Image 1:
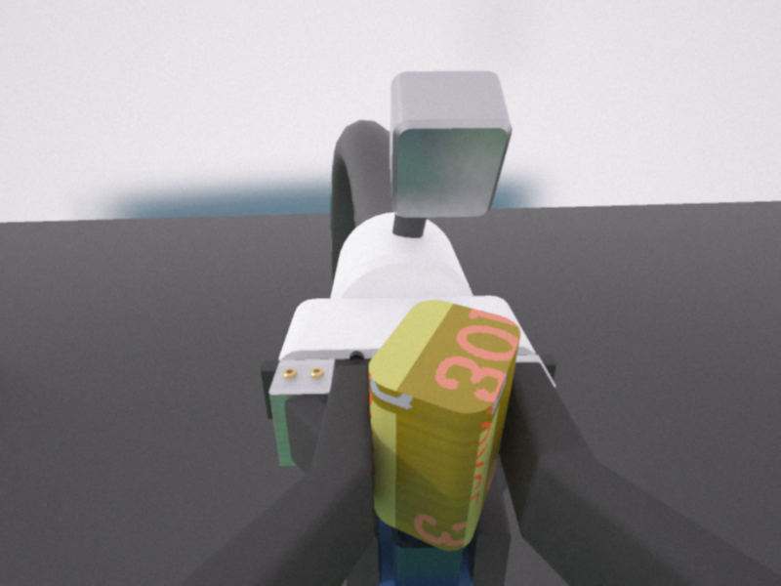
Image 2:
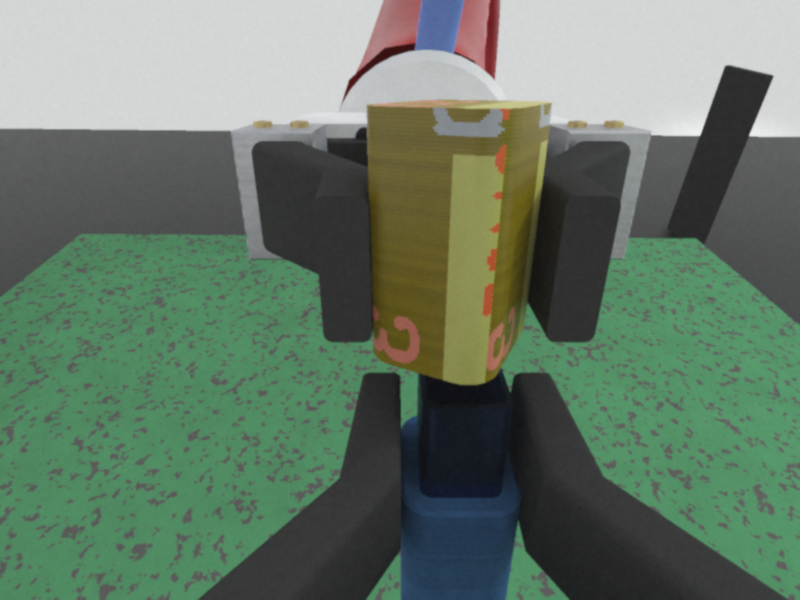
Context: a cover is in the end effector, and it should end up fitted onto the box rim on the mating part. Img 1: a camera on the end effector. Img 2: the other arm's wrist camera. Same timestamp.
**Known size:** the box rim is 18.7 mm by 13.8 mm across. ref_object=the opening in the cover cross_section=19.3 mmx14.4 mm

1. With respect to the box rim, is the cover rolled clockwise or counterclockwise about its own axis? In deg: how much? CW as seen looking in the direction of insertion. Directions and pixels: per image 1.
27.4° clockwise
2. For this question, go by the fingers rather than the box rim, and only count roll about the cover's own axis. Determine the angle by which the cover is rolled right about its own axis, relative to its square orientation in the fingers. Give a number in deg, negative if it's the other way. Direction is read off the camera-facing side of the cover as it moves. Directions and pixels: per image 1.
-27.4
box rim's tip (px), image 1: (426, 502)
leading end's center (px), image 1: (437, 482)
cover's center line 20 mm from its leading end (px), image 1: (443, 412)
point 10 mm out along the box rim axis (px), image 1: (428, 471)
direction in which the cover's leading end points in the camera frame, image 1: [0.00, 0.84, 0.55]
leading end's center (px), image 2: (452, 337)
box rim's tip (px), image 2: (461, 373)
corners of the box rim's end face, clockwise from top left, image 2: (418, 344), (493, 344), (516, 409), (422, 409)
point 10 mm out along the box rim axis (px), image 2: (465, 319)
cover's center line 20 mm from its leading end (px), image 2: (458, 214)
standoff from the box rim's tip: 7 mm
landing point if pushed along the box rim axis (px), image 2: (450, 372)
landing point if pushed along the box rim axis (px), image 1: (435, 502)
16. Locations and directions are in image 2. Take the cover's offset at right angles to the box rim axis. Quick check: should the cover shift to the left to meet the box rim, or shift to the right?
It should shift to the right.
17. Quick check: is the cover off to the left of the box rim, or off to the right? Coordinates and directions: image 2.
It's off to the left.
